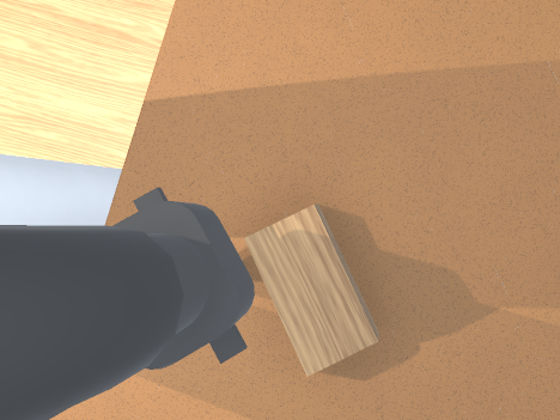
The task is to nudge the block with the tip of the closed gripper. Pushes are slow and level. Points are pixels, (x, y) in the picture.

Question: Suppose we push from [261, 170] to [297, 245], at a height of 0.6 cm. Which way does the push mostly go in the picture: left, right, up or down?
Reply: down

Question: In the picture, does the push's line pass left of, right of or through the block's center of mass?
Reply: Through it

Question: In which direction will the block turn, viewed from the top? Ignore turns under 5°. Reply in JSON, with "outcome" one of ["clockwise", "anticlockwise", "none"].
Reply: {"outcome": "none"}
